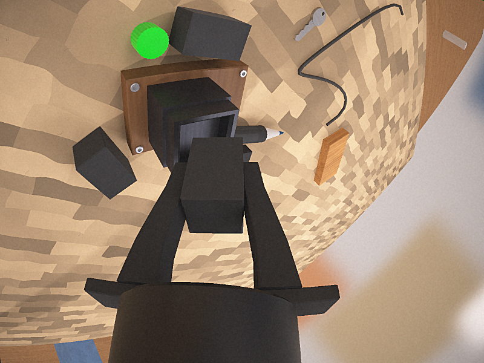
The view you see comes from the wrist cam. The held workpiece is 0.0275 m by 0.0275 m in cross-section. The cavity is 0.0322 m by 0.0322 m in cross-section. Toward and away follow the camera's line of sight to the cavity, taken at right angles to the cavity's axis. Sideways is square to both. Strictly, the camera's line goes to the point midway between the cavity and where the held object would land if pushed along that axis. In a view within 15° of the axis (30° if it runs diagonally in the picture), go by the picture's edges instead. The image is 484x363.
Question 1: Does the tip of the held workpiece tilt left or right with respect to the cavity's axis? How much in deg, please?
27° right
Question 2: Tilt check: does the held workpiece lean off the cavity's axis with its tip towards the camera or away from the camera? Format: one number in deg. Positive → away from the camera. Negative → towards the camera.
20
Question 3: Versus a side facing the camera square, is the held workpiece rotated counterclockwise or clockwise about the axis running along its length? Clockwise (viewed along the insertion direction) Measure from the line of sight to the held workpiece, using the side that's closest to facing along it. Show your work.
Across its tip, its midline runs from (196, 155) to (241, 155)
Square to the camera, that would run from (196, 153) to (241, 157)
So it's rolled about 7° counterclockwise
Answer: counterclockwise
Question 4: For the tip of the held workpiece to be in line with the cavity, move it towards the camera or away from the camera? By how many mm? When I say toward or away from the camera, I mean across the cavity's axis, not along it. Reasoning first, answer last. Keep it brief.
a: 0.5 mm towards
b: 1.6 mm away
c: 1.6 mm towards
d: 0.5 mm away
Tip at (218, 155), cavity at (205, 143)
Gap along the axis ≈ 12.5 mm
Pushed straight in, it lands at (208, 143)
Its miss has a component of 1.8 px away from the camera
Scale that way ≈ 1.1 px/mm
Offset = 1.8 / 1.1 = 1.6 mm
Answer: c
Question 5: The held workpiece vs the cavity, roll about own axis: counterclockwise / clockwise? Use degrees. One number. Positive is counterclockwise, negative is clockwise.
10
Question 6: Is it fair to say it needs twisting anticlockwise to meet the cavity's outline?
No
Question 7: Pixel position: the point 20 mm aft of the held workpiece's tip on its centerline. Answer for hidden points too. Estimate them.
(216, 180)
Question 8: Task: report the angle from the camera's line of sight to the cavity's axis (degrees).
47
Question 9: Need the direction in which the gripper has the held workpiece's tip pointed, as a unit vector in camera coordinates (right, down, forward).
[0.00, -0.70, 0.71]
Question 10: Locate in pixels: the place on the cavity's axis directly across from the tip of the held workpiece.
(215, 156)
